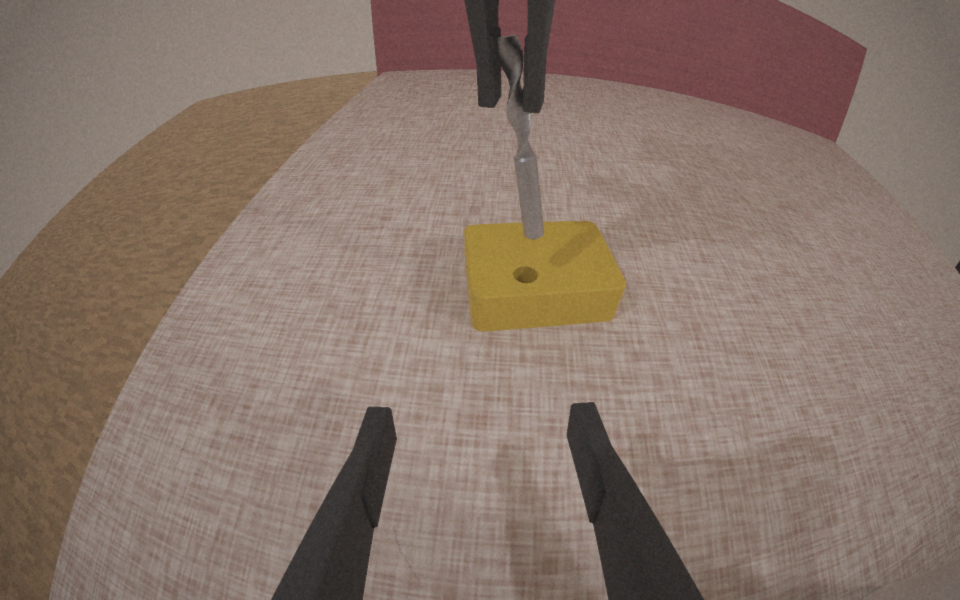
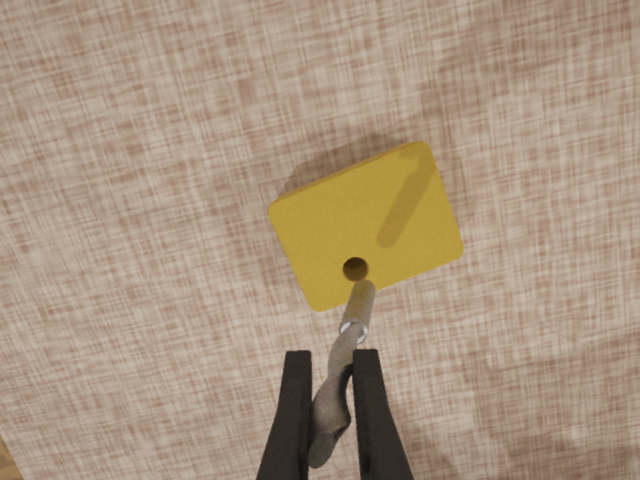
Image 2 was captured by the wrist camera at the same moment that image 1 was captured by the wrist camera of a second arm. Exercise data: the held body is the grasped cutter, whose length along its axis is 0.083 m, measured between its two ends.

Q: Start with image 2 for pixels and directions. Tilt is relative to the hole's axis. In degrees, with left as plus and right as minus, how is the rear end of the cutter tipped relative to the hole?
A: +10°

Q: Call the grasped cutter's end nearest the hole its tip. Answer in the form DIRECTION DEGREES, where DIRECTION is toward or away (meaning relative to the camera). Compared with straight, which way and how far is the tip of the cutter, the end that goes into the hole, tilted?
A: away 3

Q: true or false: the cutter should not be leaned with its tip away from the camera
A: true

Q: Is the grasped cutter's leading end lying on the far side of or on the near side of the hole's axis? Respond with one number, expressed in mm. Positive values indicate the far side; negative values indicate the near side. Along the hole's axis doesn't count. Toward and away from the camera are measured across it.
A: 0.8

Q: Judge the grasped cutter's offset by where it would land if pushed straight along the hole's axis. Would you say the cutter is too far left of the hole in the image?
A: No

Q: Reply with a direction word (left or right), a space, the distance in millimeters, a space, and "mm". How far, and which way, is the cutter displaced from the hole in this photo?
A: right 1.7 mm
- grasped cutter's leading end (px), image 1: (534, 234)
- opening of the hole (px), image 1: (525, 273)
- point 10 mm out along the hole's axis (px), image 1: (527, 257)
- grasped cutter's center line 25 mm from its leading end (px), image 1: (528, 183)
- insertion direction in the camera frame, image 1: [-0.01, 0.69, 0.73]
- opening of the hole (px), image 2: (355, 269)
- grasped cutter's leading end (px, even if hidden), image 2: (364, 289)
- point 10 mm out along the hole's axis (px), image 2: (357, 276)
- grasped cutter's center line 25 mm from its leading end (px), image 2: (357, 315)
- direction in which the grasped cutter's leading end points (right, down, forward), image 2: [0.18, -0.23, 0.96]
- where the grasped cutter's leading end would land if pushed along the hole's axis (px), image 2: (359, 270)
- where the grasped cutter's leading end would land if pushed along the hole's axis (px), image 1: (529, 275)

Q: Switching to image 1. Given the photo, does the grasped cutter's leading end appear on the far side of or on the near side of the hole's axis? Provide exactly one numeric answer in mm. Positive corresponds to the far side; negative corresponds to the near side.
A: -0.6
